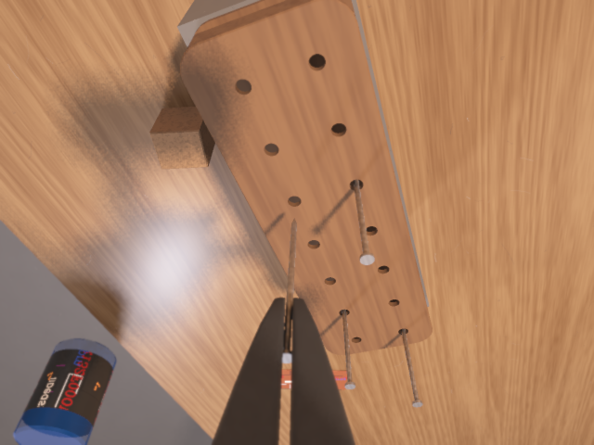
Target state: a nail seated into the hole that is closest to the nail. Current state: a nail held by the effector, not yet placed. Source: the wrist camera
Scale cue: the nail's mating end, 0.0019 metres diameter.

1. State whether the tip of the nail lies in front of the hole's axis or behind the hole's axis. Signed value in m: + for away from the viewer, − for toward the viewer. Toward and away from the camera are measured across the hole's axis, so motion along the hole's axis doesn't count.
-0.0010

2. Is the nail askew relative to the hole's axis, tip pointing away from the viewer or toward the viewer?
away

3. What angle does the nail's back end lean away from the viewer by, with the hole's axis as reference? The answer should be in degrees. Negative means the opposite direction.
-2

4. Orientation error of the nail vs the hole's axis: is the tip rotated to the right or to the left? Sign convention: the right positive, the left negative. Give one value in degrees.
1

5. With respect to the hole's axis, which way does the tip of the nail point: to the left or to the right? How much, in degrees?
1° right

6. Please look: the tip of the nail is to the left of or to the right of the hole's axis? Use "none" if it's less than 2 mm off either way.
none

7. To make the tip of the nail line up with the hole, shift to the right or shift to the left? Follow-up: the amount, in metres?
0.0002 m left
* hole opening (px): (294, 201)
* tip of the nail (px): (294, 218)
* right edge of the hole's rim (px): (301, 201)
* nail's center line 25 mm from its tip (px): (291, 272)
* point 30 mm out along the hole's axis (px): (292, 263)
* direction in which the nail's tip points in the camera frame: [0.03, -0.63, 0.77]
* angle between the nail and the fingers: 11°
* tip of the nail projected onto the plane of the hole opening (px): (295, 199)
